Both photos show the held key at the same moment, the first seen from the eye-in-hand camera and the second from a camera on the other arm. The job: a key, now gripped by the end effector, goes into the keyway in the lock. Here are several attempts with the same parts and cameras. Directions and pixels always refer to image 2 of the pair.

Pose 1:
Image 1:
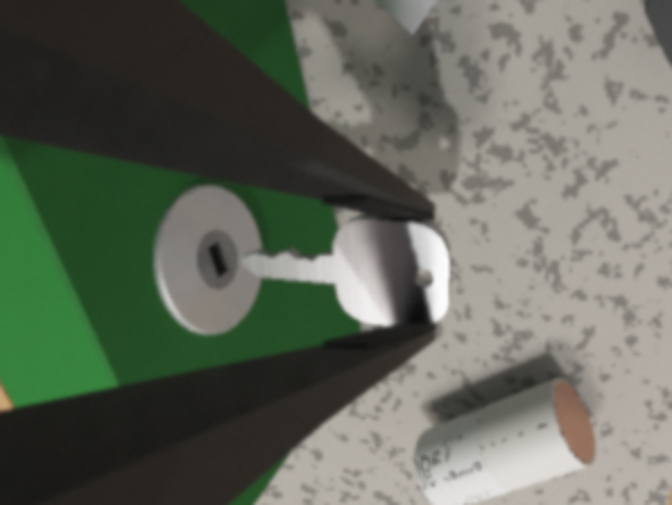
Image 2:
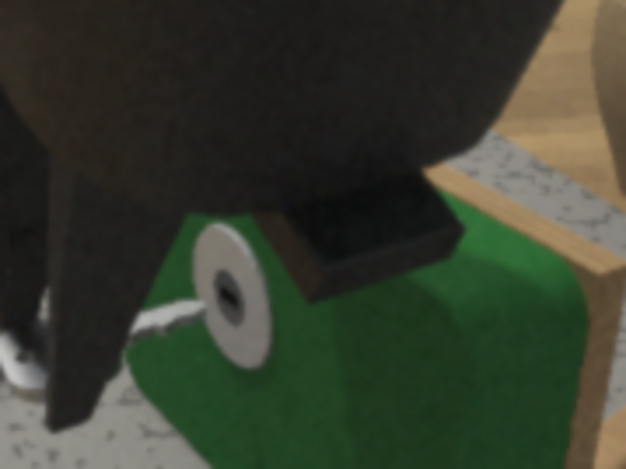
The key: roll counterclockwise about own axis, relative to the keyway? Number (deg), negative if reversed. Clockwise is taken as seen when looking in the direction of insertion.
-2
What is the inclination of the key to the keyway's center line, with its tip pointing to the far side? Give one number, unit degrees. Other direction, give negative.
-9
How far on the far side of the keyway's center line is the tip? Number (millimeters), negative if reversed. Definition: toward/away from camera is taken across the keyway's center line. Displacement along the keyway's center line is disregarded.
1
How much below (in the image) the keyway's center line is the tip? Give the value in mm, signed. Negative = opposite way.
1

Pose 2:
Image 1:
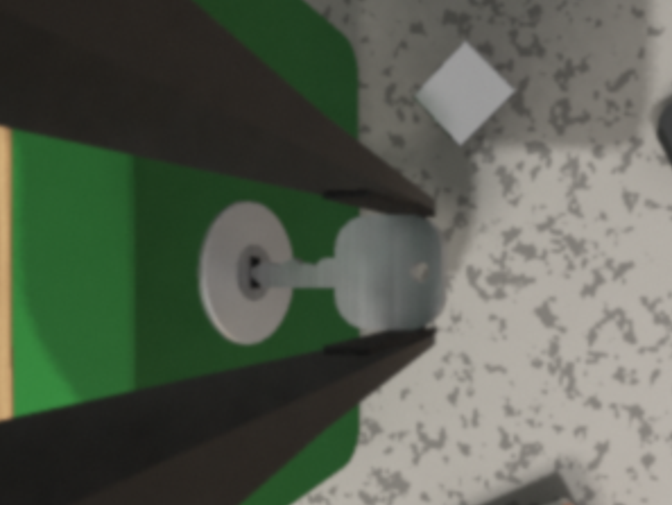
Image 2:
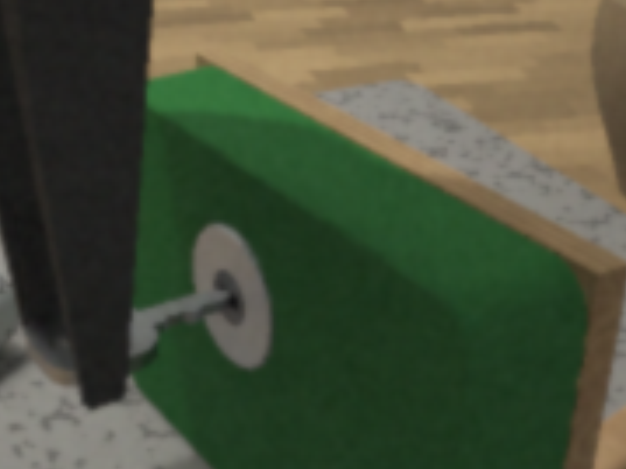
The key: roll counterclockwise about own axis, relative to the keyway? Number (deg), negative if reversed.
0
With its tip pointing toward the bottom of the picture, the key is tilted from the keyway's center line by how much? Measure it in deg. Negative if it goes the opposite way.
0
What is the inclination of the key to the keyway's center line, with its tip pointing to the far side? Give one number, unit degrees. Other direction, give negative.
0
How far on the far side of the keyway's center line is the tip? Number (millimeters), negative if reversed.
0
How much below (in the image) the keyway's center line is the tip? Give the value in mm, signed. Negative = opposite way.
0

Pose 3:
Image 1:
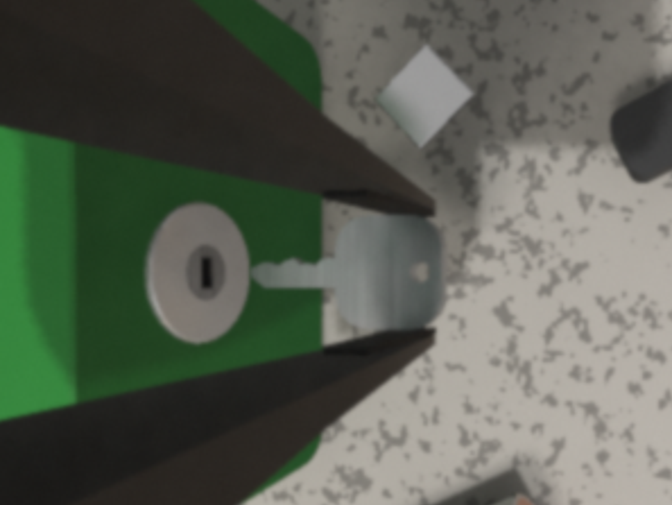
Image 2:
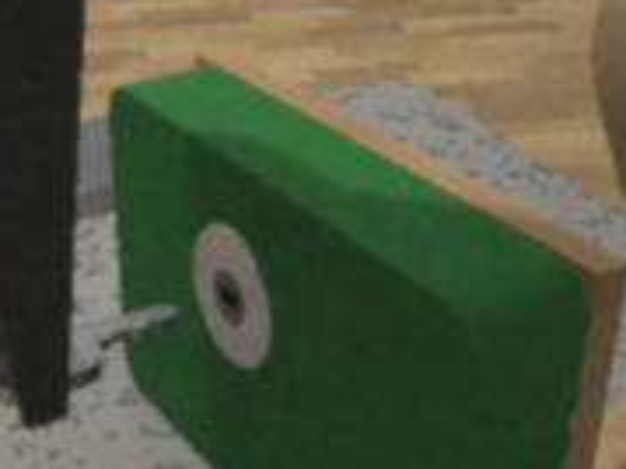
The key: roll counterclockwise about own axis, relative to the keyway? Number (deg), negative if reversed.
0
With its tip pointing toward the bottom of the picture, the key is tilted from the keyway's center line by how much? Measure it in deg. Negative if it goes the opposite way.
0
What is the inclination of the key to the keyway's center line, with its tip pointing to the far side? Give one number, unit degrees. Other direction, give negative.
0
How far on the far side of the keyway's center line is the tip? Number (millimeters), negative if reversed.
0
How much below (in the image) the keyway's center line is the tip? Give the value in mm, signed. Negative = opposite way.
0

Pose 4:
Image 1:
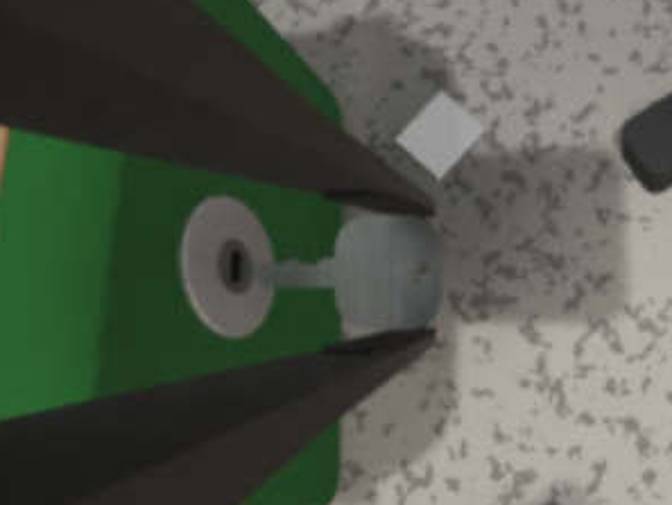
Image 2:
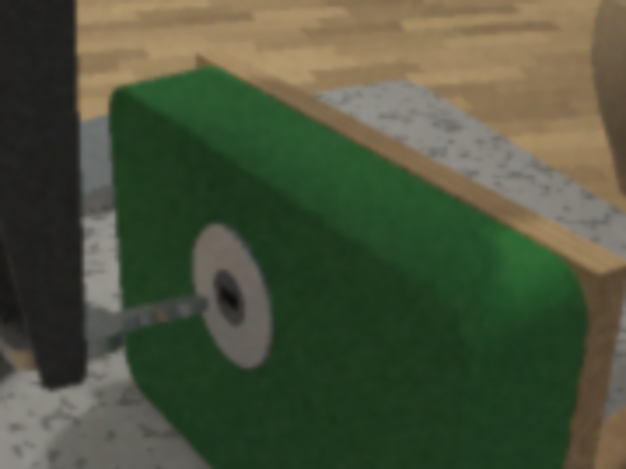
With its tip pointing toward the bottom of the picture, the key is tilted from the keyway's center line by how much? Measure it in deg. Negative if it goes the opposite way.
4
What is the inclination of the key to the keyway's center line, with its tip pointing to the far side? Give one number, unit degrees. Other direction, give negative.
-5
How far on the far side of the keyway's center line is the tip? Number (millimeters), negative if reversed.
2
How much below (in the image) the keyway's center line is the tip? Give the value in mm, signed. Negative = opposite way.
-1

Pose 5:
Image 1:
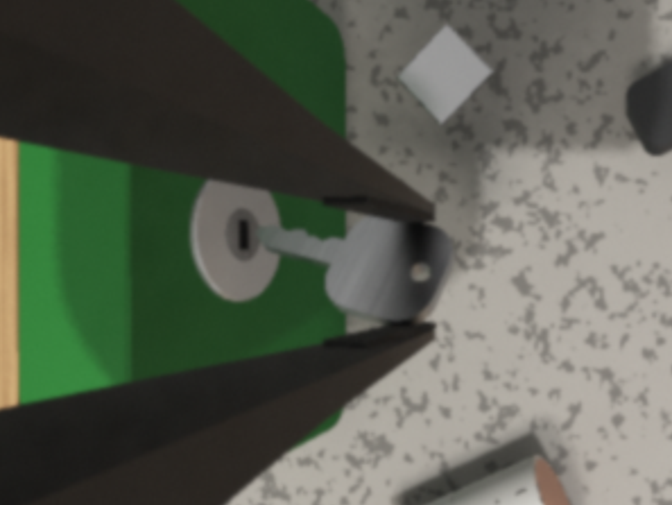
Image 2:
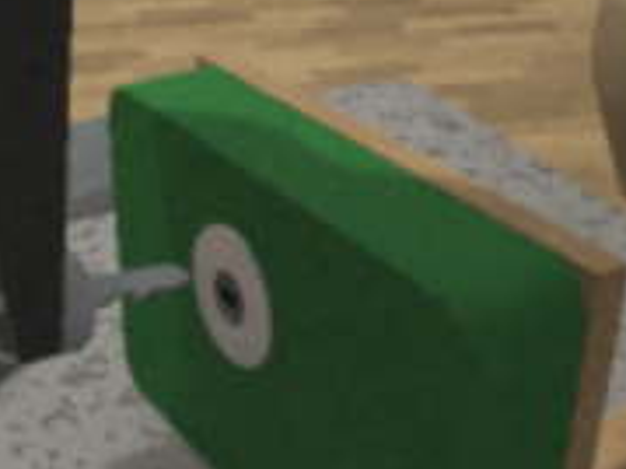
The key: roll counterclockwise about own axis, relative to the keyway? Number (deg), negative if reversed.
-32
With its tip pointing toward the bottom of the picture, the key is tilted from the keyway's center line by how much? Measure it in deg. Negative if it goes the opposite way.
8
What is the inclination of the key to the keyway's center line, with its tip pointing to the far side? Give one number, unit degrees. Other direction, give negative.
-12
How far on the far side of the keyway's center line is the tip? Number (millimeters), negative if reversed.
-4
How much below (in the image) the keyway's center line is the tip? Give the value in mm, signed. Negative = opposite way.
-6

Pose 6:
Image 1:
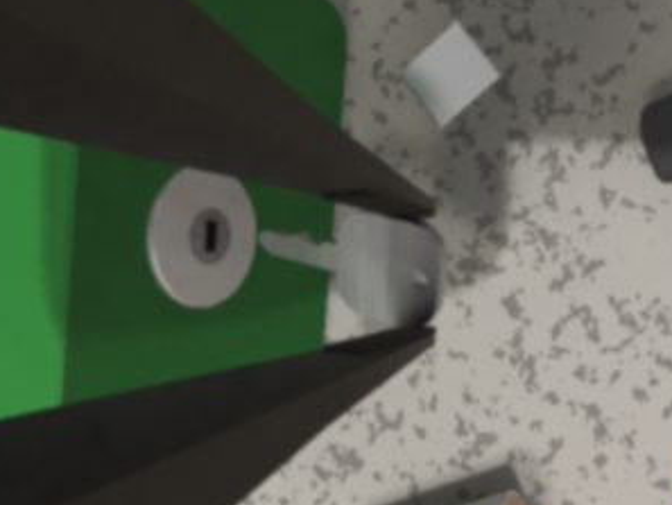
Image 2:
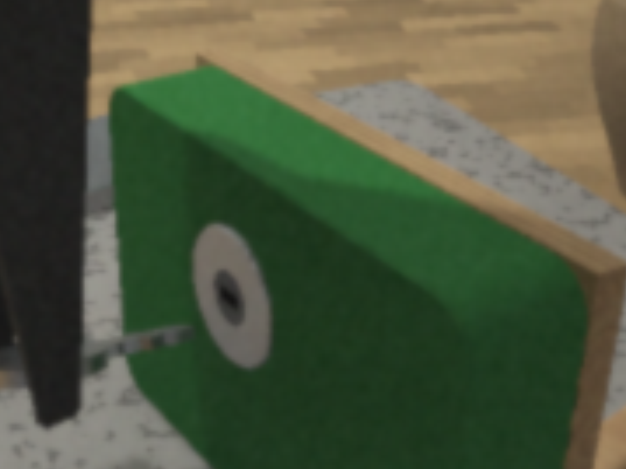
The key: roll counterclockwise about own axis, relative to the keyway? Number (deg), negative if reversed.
20
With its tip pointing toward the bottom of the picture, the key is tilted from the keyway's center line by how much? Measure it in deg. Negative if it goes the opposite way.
6
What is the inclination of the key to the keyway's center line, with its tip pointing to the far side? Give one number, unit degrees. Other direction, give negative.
-6
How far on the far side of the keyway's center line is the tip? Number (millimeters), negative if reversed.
2
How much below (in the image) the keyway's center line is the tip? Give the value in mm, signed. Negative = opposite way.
4
